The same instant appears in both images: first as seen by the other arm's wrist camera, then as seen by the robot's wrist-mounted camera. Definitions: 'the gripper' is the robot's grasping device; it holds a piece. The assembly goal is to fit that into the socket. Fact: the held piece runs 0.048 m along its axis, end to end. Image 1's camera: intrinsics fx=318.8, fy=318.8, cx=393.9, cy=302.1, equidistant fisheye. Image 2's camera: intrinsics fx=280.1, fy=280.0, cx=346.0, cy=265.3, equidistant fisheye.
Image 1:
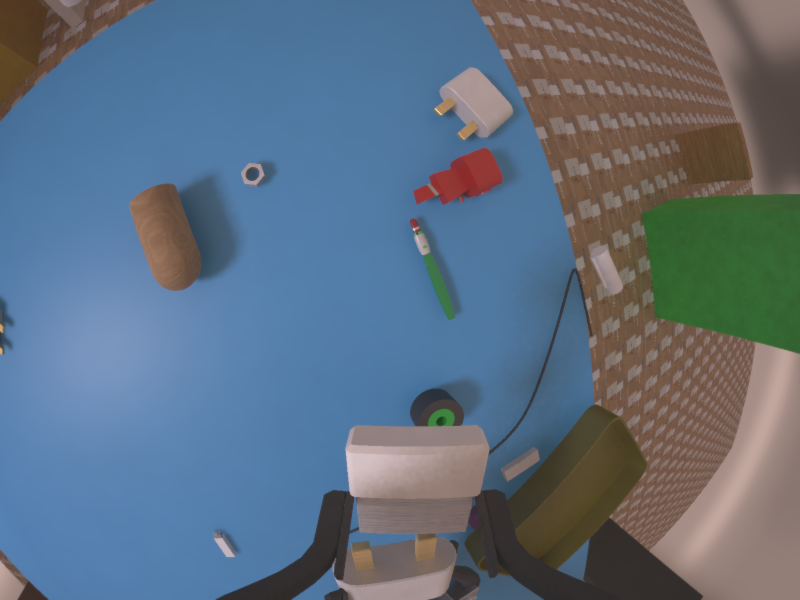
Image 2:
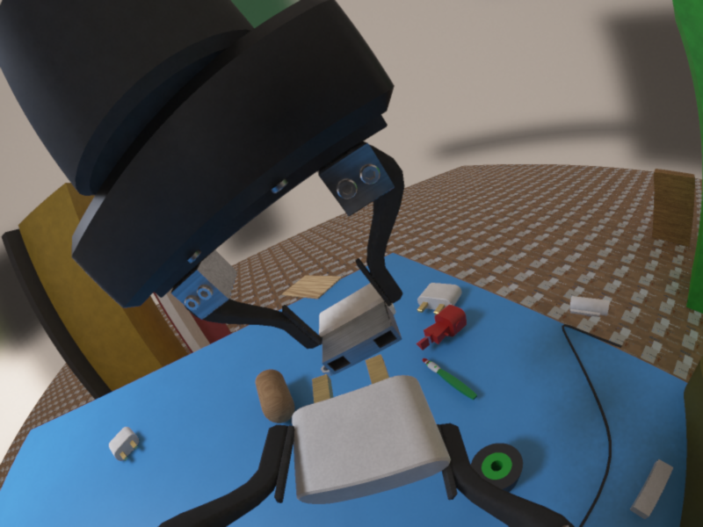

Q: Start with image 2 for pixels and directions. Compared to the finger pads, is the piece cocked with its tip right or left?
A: Left

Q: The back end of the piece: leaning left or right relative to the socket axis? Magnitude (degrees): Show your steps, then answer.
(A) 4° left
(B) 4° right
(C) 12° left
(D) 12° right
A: Tip at (347,369)
30 mm back along its center line: (362,438)
If it were straight, that would be at (354,436)
The difference has a component of 7.4 px right
At about 3.23 px/mm, that's 7.4 / 3.23 = 2.3 mm
Its back end leans asin(2.3 / 30) = 4° that way, so its tip points left
=> B

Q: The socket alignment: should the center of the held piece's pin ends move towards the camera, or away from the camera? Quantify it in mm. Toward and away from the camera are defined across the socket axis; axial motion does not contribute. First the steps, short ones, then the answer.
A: Image 2: tip at (347,369), socket at (361,352)
Image 1: tip at (393,541), socket at (412,523)
Let g be the gap along the axis, d the offset away from image 2's camera, and s the offset to the right in image 2
s ≈ -6.3 mm
In image 2 it looks 5.8 mm out along the axis: 0.69 g + 0.73 d + 0.03 s = 5.8
In image 1 it looks 6.8 mm out along the axis: 0.62 g - 0.67 d - 0.41 s = 6.8
Solving: g = 7.8 mm, d = 0.9 mm
=> Towards, 0.9 mm

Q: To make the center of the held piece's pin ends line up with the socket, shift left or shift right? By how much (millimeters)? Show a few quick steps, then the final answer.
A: Tip at (347,369), socket at (361,352)
Gap along the axis ≈ 7.8 mm
Pushed straight in, it lands at (346,355)
Its miss has a component of 15.7 px left
Scale that way ≈ 2.48 px/mm
Offset = 15.7 / 2.48 = 6.3 mm
=> Right, 6.3 mm

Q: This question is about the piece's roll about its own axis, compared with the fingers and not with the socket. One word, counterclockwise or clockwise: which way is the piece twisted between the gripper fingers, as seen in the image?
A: counterclockwise

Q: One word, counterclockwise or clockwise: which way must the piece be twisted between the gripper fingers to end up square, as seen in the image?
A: clockwise

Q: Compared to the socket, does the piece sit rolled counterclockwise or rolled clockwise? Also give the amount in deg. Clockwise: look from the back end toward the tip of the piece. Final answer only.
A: Clockwise, 12°

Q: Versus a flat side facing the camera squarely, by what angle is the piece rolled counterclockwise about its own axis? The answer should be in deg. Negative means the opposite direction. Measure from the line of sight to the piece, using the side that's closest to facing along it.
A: 14

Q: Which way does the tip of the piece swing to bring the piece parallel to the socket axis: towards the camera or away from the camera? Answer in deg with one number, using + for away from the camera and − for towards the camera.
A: 4

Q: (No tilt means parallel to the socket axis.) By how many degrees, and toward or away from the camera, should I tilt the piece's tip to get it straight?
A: 4 degrees, away from the camera.
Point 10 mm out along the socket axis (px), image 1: (411,540)
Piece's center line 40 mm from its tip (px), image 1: (396,582)
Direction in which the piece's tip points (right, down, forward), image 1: [-0.03, -0.95, -0.30]
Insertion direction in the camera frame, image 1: [0.01, -0.98, -0.21]
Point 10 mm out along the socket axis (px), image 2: (364,369)
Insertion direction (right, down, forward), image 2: [-0.07, -0.42, 0.90]
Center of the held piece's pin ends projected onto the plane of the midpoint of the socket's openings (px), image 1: (393,528)

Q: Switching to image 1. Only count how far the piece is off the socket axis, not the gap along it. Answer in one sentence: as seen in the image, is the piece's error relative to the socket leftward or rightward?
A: Its error is leftward.
